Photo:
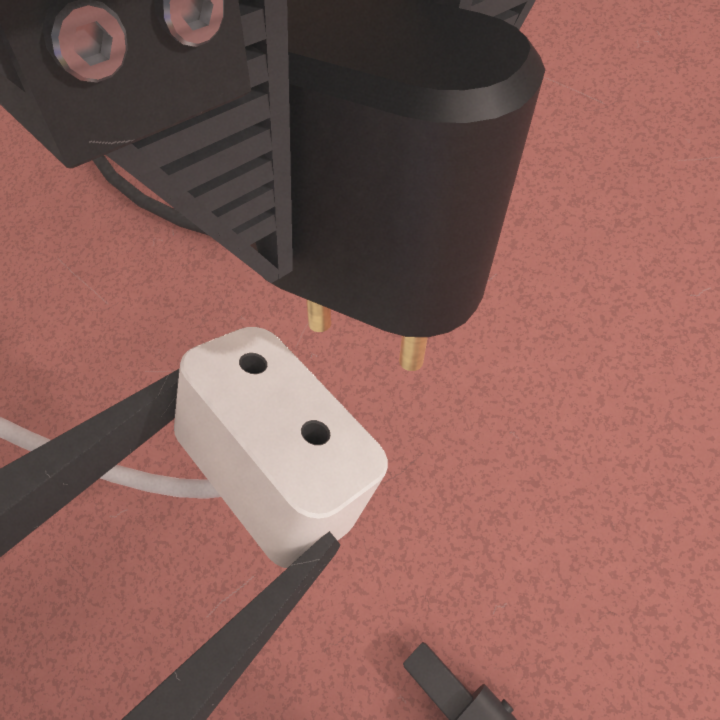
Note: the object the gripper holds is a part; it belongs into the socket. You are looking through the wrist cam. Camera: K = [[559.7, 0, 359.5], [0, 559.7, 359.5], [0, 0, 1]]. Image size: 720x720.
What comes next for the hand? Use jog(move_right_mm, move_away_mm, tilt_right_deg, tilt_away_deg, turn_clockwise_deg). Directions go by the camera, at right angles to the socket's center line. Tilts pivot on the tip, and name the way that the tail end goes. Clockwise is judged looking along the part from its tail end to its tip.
jog(-10.6, -9.0, 14, 10, 19)
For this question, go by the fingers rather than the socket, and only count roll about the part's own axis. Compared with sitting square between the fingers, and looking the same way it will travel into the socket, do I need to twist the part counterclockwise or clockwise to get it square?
clockwise
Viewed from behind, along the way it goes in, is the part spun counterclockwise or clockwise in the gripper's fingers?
counterclockwise
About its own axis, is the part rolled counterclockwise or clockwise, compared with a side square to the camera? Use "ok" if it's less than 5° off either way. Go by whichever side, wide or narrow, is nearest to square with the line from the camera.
clockwise
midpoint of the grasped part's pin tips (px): [364, 343]
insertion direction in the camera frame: [-0.29, 0.66, 0.70]
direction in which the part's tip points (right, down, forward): [-0.01, 0.60, 0.80]
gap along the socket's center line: 12 mm
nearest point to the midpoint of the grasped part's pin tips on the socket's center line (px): [296, 355]
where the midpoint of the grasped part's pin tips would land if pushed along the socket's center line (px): [347, 383]
